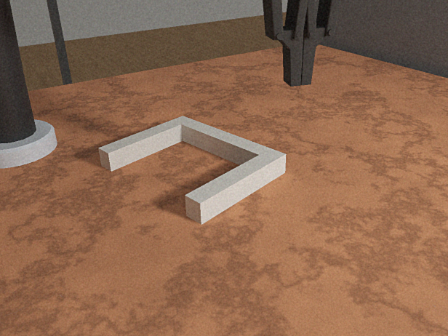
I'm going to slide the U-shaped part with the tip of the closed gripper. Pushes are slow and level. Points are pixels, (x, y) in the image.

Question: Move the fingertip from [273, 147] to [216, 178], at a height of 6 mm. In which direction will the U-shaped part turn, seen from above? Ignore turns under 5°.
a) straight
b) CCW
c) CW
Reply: c
